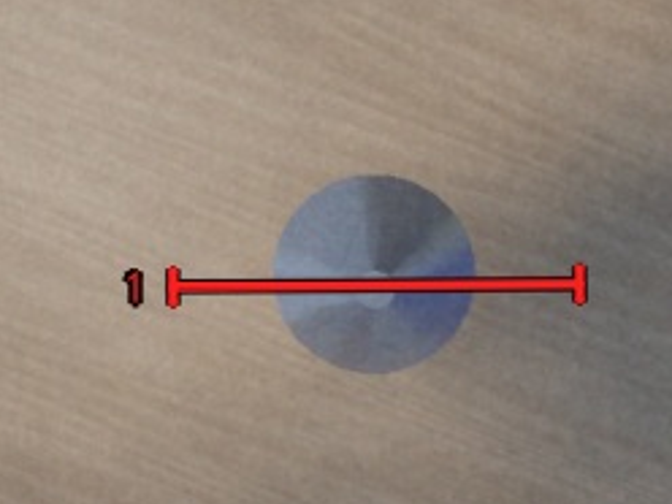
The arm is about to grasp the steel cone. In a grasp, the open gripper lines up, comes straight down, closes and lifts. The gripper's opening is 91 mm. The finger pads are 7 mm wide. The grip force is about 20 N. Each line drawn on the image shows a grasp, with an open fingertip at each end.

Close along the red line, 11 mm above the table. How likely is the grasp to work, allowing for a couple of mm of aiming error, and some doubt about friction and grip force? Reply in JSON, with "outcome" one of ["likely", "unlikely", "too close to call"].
{"outcome": "unlikely"}
